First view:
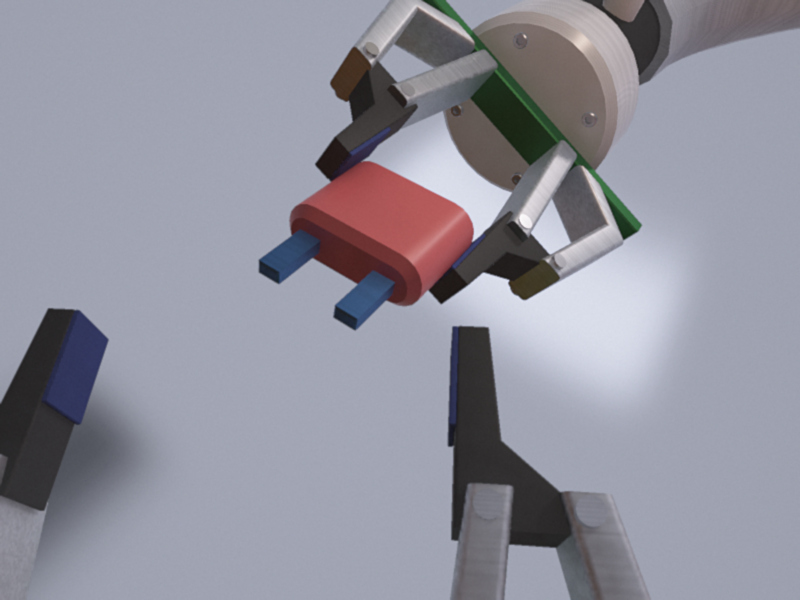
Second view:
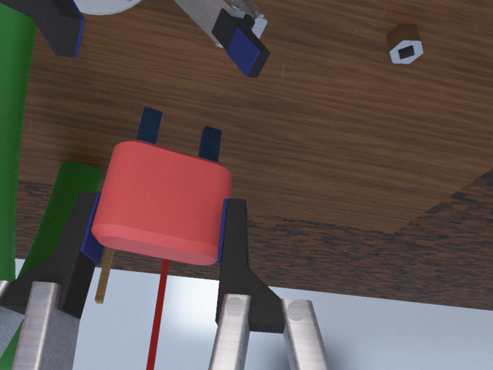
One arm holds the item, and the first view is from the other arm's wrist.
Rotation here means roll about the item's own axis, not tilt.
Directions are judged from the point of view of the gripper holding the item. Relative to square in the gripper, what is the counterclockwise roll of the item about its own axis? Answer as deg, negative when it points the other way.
-26

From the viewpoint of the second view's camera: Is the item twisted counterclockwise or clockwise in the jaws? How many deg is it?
26° clockwise
